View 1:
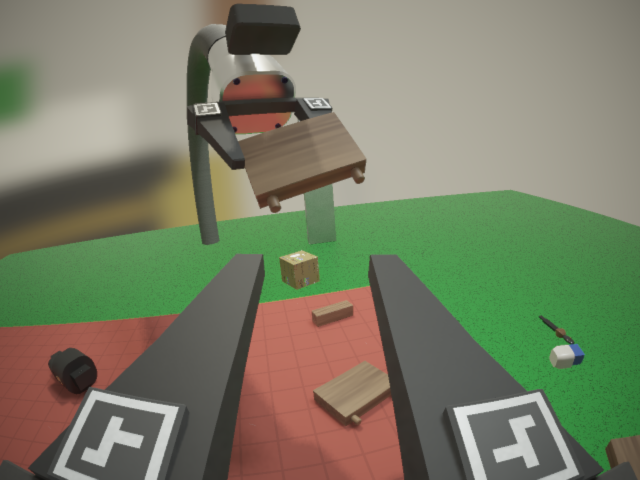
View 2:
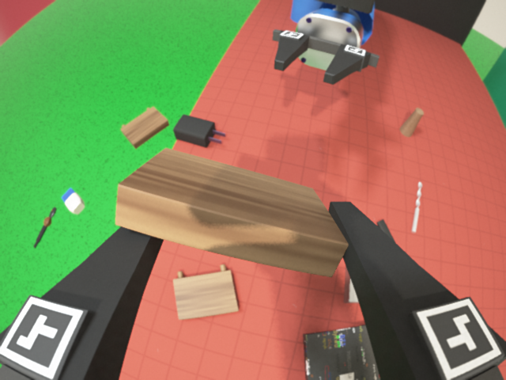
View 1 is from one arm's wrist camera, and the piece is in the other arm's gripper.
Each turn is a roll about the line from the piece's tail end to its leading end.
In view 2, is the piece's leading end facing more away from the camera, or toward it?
Away
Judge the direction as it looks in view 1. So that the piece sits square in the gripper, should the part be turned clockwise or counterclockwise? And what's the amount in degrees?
16° clockwise
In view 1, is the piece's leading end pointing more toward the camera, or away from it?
Toward
